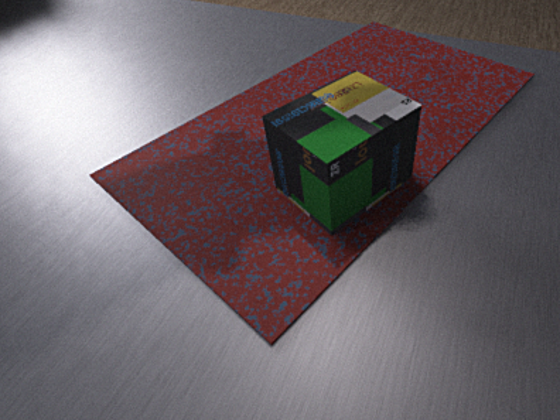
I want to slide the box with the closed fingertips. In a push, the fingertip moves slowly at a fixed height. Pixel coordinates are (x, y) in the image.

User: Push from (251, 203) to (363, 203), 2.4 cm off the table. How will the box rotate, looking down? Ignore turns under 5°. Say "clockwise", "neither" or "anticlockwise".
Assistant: anticlockwise

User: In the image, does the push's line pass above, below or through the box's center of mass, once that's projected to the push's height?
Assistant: Below it

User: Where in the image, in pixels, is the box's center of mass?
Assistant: (344, 149)

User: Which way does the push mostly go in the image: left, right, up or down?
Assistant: right
